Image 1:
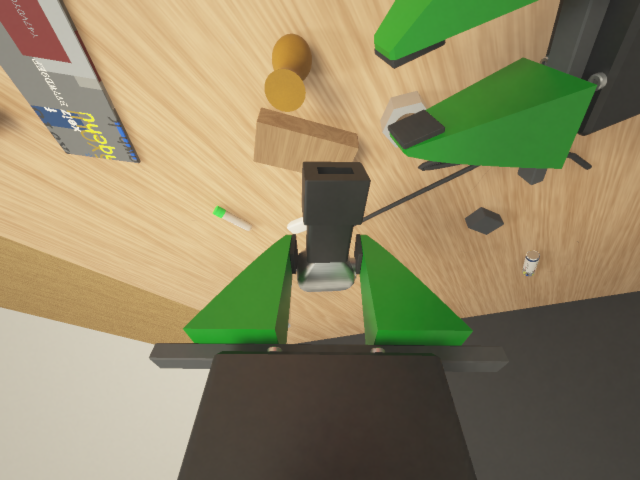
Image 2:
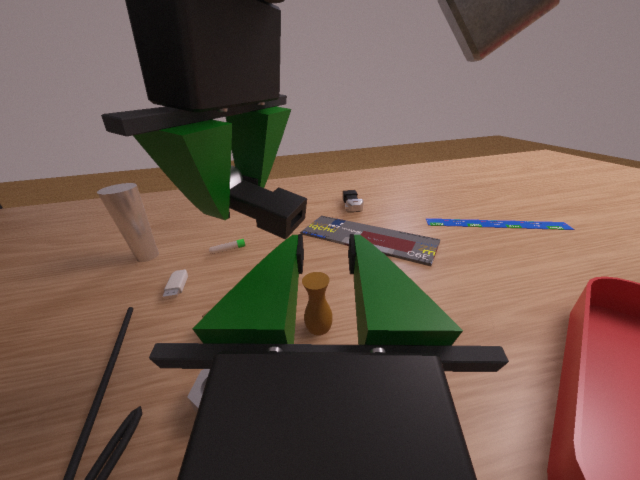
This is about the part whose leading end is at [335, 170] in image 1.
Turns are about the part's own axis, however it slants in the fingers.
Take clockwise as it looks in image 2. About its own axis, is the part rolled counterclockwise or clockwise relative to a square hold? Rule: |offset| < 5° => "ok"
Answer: counterclockwise

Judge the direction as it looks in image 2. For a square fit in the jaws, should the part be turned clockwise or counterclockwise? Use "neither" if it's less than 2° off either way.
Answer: clockwise

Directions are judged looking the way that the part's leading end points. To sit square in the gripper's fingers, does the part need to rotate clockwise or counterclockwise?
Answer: counterclockwise
